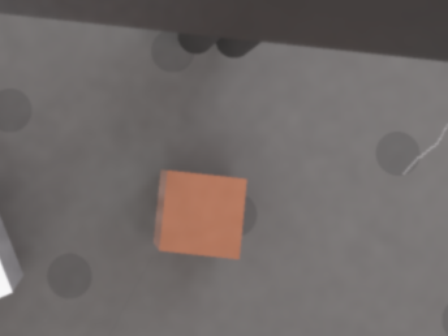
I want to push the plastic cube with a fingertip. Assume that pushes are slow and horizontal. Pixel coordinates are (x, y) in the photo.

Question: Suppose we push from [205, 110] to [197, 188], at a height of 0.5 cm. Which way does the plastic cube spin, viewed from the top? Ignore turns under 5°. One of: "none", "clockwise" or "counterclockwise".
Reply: none

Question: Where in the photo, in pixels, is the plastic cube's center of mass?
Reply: [197, 212]
